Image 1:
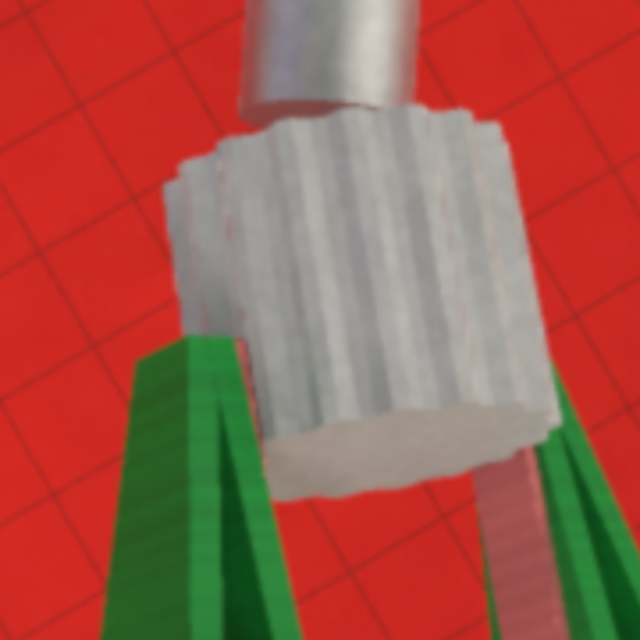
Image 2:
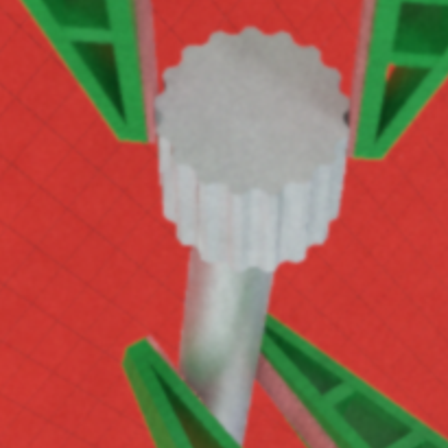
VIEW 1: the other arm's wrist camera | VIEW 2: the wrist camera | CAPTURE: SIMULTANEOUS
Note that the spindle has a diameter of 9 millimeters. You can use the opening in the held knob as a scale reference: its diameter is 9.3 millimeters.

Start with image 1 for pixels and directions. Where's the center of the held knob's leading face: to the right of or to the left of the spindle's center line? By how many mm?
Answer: Right, 1 mm
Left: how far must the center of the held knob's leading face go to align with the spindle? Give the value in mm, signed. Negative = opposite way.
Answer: 1
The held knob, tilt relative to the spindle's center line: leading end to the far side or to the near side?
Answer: Far side
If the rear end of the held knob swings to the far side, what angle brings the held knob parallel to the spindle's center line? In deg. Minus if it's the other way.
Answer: 8
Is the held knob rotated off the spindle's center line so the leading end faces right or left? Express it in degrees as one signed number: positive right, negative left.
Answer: -13
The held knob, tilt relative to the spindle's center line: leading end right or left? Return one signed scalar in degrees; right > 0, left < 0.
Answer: -13
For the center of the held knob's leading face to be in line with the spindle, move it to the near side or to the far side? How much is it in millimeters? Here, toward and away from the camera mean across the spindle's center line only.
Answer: Far side, 2 mm
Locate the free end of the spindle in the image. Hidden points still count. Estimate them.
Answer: (325, 120)
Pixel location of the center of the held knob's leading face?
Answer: (336, 170)
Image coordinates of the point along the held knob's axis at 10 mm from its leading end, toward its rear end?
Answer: (368, 361)
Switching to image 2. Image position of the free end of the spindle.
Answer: (241, 198)
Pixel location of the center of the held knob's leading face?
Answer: (251, 192)
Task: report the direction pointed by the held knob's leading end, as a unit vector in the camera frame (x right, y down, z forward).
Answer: [-0.08, 0.35, 0.93]
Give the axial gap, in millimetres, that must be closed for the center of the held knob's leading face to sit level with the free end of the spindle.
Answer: 3 mm
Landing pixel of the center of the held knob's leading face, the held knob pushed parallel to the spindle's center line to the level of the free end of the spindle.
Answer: (248, 213)
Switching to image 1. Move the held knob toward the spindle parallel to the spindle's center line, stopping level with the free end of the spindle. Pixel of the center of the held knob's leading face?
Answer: (339, 112)
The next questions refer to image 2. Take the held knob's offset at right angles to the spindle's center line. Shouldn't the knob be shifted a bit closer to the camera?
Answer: No
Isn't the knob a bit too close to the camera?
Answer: Yes
